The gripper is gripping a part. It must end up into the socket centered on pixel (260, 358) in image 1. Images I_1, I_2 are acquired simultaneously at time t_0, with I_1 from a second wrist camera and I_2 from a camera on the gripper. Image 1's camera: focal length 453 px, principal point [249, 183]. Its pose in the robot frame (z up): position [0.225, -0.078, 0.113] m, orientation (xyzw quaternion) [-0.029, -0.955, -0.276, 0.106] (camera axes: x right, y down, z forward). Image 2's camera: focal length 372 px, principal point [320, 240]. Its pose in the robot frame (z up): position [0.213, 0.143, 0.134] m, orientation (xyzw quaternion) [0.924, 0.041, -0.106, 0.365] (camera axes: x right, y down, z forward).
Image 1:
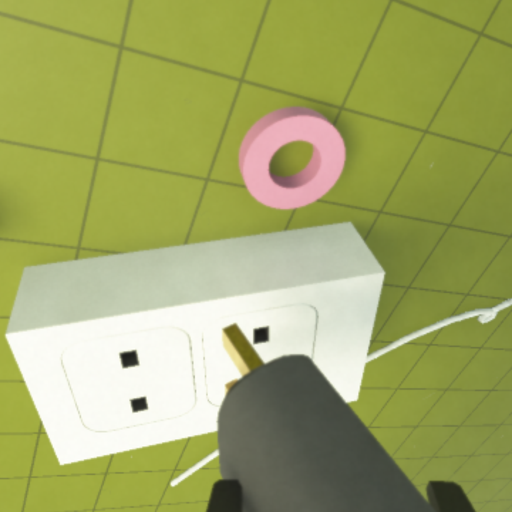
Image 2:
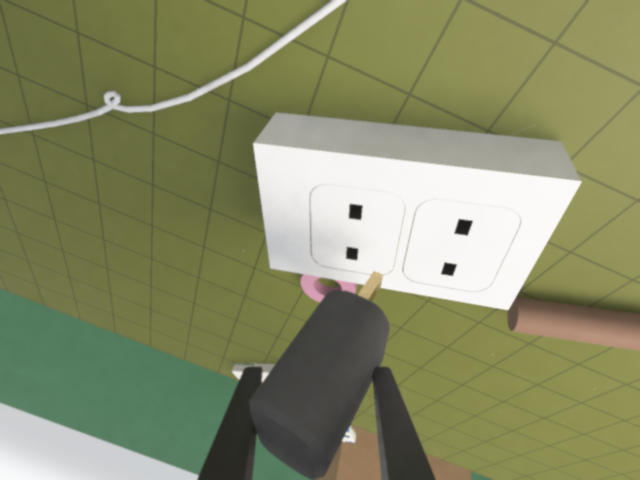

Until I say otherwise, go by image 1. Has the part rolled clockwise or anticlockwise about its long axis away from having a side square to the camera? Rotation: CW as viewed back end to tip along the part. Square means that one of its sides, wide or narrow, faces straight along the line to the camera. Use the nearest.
clockwise

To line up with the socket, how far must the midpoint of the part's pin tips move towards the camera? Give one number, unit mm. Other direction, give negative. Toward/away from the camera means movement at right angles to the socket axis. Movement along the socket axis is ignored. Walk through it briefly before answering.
Image 1: tip at [229, 361], socket at [260, 358]
Image 2: tip at [375, 295], socket at [353, 233]
Let g be the gap along the axis, d the offset away from image 1's camera, and s the offset to the right in image 1
s ≈ -8.8 mm
In image 1 it looks -1.8 mm out along the axis: 0.82 g + 0.58 d + 0.02 s = -1.8
In image 2 it looks 21.7 mm out along the axis: 0.67 g - 0.71 d + 0.2 s = 21.7
Solving: g = 12.8 mm, d = -20.9 mm
Answer: -20.9

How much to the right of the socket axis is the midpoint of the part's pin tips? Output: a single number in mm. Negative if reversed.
-8.8

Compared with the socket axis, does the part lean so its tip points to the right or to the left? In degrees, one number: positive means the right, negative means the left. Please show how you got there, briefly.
Tip at [229, 361]
30 mm back along its center line: [295, 465]
If it were straight, that would be at [255, 483]
The difference has a component of 42.7 px to the right
At about 4.78 px/mm, that's 42.7 / 4.78 = 8.9 mm
Its back end leans asin(8.9 / 30) = 17° that way, so its tip points to the left
Answer: -17
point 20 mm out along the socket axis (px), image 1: [278, 419]
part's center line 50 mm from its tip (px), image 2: [309, 405]
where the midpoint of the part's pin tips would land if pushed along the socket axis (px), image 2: [379, 272]
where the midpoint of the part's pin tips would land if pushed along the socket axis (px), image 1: [221, 323]

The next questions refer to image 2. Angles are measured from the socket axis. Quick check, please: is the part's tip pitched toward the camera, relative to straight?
Yes

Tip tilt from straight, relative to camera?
2° toward the camera.

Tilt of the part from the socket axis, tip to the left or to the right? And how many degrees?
right, 17°

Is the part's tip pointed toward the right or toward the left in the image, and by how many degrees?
Toward the right, 17°
